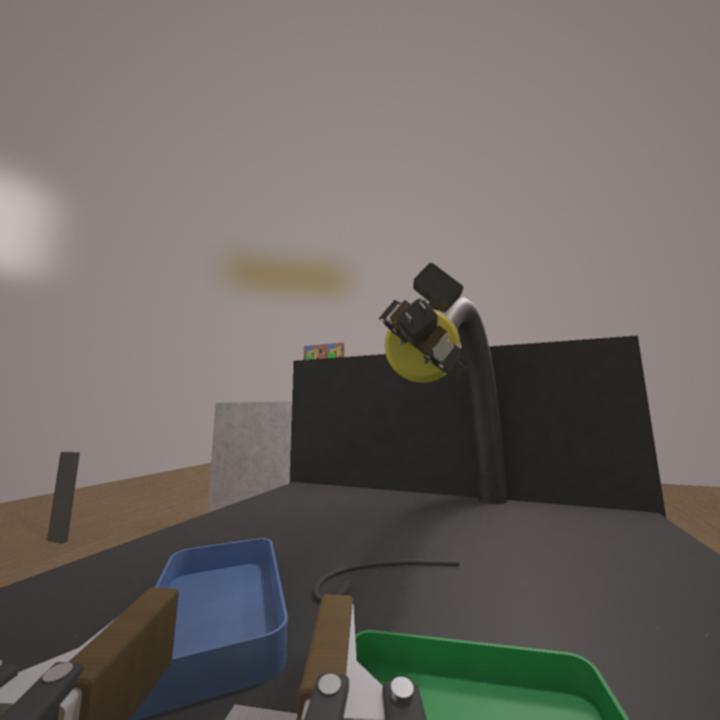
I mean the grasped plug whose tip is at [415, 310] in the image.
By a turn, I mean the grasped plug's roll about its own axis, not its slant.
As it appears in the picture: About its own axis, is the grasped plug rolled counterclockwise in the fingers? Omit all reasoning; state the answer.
No
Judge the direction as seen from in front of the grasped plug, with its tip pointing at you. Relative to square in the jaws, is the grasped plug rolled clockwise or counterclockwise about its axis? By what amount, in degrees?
Clockwise, 12°
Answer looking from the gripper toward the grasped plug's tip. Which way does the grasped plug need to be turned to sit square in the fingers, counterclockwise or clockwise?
Clockwise
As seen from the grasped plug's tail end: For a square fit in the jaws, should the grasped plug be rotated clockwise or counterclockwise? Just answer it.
Clockwise
